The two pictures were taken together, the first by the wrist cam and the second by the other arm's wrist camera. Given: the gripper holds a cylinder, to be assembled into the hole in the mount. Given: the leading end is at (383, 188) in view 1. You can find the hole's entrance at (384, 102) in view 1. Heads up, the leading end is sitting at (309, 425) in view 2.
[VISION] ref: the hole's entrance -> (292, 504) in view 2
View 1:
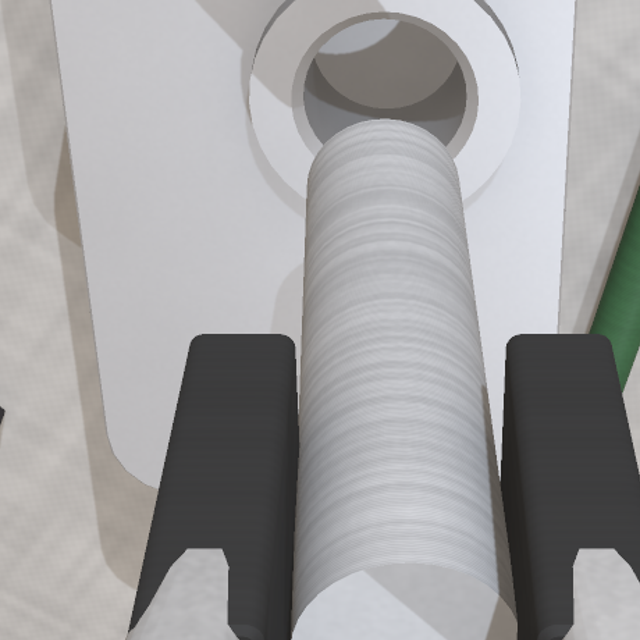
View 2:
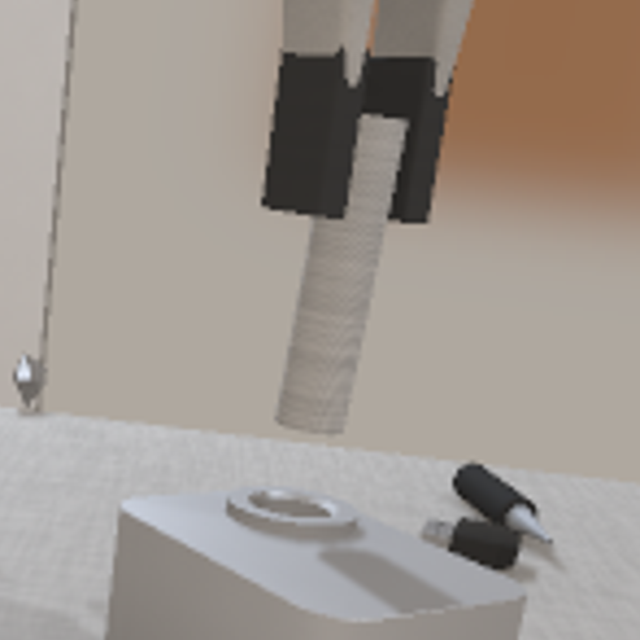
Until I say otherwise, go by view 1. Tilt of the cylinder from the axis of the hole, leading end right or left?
Left
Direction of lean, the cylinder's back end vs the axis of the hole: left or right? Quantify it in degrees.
Right, 2°
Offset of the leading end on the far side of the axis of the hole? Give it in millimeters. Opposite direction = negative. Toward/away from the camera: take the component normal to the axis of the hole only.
1.6
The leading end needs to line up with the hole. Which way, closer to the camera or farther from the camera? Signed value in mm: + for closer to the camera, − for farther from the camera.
1.6
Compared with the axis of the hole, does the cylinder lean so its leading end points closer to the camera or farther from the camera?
Closer
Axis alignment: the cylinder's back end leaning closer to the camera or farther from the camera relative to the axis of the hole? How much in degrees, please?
Farther, 2°
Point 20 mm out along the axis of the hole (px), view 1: (383, 178)
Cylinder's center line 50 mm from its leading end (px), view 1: (397, 484)
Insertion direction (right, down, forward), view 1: [0.00, -0.54, 0.84]
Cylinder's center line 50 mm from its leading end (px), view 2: (352, 204)
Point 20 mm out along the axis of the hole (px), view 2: (305, 421)
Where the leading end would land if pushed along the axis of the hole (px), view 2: (296, 506)
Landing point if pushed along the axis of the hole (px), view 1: (384, 114)
